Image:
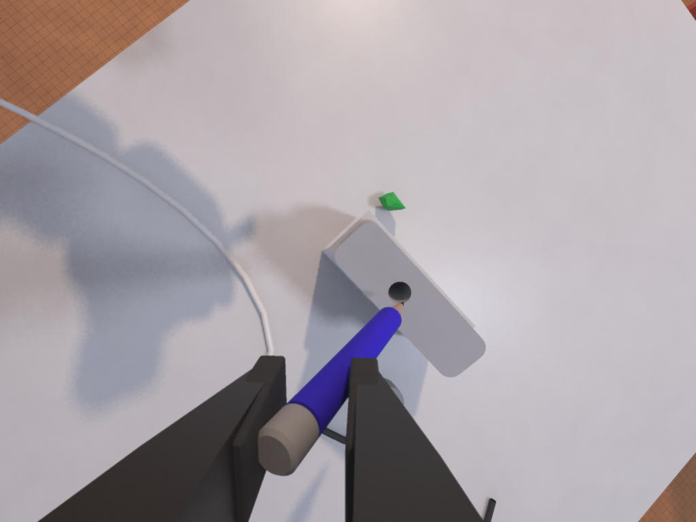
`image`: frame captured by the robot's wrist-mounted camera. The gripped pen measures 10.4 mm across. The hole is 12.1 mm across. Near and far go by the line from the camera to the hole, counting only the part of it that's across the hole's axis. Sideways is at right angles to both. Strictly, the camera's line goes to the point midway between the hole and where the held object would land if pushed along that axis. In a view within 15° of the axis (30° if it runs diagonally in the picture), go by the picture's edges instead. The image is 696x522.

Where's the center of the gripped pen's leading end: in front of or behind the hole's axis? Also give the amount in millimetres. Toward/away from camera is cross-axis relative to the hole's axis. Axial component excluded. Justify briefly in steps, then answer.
Leading end at [403, 302], hole at [399, 292]
Gap along the axis ≈ 15.3 mm
Pushed straight in, it lands at [399, 294]
Its miss has a component of 1.3 px away from the viewer
Scale that way ≈ 1.84 px/mm
Offset = 1.3 / 1.84 = 0.7 mm
Final answer: 0.7 mm behind
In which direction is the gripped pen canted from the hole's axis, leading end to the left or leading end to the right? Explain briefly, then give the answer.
Leading end at [403, 302]
50 mm back along its center line: [368, 343]
If it were straight, that would be at [421, 347]
The difference has a component of 47.7 px to the left
At about 2.93 px/mm, that's 47.7 / 2.93 = 16.3 mm
Its back end leans asin(16.3 / 50) = 19° that way, so its leading end points to the right
Final answer: right
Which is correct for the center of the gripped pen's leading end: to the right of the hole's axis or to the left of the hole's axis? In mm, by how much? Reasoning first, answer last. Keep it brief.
Leading end at [403, 302], hole at [399, 292]
Gap along the axis ≈ 15.3 mm
Pushed straight in, it lands at [399, 294]
Its miss has a component of 0.7 px to the left
Scale that way ≈ 1.92 px/mm
Offset = 0.7 / 1.92 = 0.4 mm
Final answer: 0.4 mm left
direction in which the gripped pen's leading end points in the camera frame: [0.39, -0.17, 0.91]
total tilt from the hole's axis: 21 degrees
